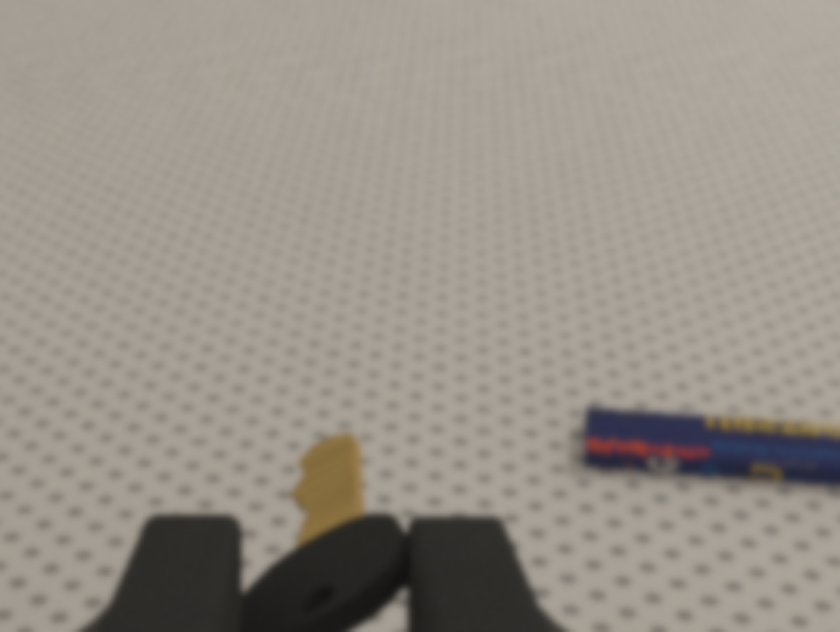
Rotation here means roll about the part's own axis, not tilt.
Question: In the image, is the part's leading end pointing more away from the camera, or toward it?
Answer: away
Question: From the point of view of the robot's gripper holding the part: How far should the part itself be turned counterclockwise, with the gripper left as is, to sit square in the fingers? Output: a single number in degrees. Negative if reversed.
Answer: -31
